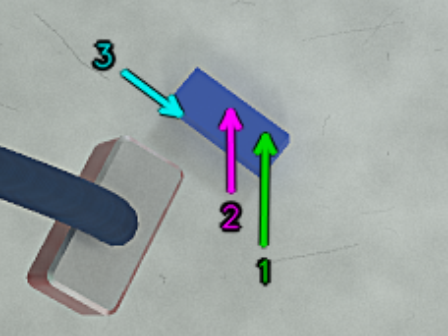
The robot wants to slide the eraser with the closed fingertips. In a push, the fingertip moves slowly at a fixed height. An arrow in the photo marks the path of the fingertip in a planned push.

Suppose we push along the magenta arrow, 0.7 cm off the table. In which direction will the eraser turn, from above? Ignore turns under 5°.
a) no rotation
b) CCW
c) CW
b
